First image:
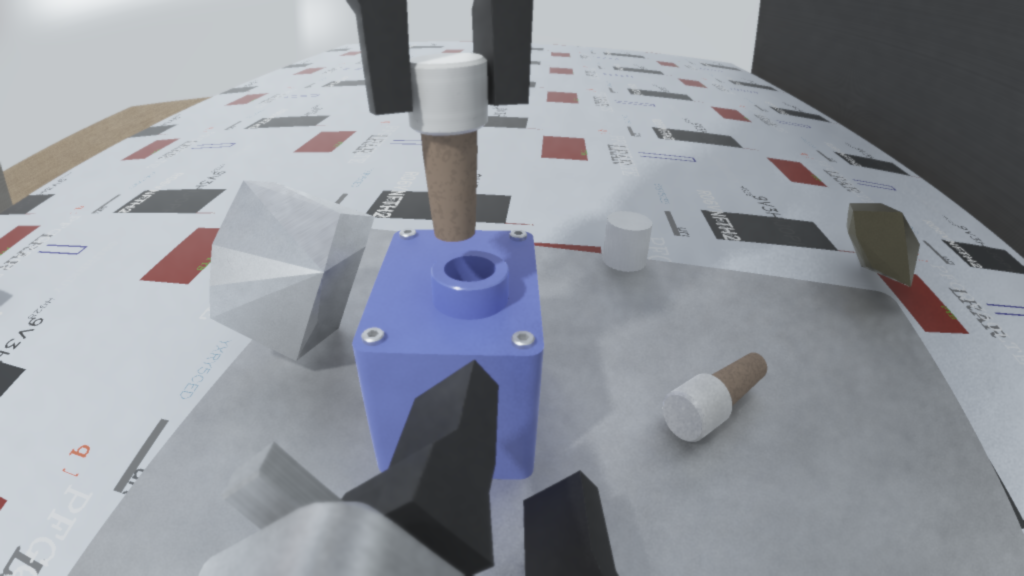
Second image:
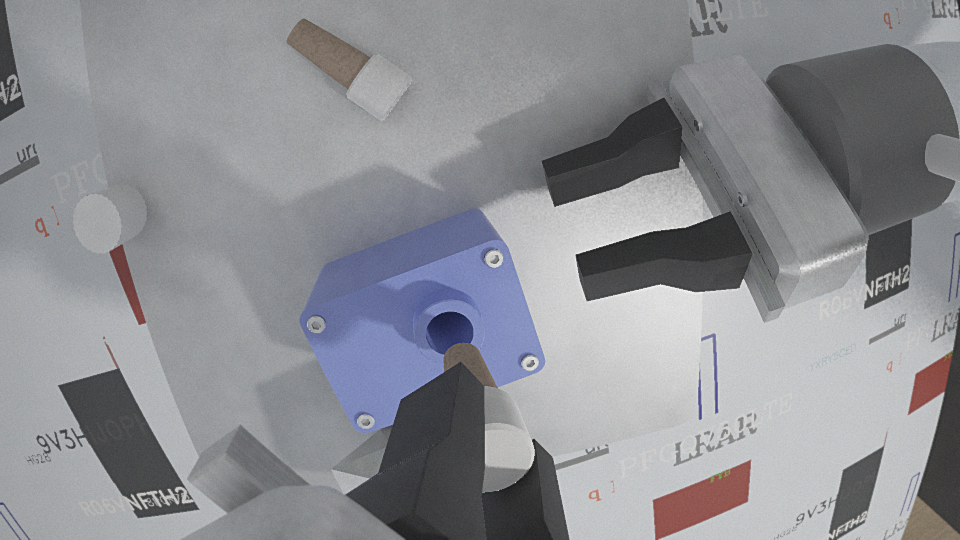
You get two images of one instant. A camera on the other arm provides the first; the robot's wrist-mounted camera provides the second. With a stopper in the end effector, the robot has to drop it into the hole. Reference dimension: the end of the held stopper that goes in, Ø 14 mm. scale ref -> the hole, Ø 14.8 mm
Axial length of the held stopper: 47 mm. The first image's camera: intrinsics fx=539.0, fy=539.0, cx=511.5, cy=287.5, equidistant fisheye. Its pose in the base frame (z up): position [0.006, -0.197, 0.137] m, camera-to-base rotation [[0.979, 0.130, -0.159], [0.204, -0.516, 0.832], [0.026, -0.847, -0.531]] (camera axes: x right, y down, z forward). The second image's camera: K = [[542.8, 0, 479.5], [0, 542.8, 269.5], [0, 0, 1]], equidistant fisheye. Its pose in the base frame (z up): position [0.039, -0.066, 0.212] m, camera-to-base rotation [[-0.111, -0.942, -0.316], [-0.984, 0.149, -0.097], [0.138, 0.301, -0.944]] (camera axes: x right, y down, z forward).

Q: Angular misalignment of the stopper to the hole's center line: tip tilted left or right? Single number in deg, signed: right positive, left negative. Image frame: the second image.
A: -1.0
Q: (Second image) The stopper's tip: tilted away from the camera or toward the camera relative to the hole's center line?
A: toward
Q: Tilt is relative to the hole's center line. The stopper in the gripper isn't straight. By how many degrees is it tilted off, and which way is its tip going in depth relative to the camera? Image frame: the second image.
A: 1.8°, tip toward the camera
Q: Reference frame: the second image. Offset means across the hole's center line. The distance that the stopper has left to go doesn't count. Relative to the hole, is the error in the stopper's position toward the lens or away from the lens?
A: Away from the lens
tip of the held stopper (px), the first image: [454, 232]
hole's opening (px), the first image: [469, 268]
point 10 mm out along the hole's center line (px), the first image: [469, 236]
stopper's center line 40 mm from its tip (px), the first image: [446, 85]
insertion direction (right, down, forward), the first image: [-0.03, 0.85, 0.53]
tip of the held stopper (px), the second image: [462, 359]
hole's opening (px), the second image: [449, 333]
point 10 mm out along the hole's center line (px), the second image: [452, 347]
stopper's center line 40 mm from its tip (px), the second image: [485, 443]
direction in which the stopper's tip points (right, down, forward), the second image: [-0.16, -0.33, 0.93]
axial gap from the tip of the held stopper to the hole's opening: 11.9 mm
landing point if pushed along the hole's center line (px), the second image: [458, 342]
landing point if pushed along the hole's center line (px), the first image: [456, 270]
